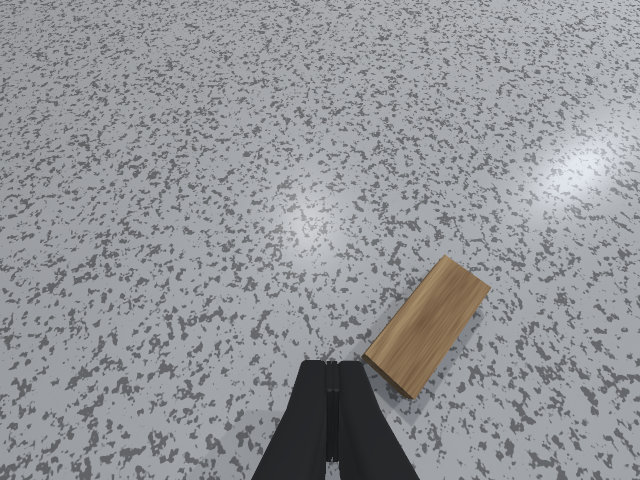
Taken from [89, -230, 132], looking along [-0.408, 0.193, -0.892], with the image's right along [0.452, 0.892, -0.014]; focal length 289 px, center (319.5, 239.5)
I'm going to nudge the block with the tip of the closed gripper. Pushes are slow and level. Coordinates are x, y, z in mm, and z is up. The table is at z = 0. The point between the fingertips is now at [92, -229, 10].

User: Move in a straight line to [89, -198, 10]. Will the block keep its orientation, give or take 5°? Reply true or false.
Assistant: true

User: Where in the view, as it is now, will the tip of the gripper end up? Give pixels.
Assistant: [395, 345]

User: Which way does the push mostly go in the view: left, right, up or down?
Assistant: right

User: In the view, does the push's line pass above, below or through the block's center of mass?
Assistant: Through it

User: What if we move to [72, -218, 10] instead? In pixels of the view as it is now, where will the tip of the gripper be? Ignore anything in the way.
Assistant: [332, 329]
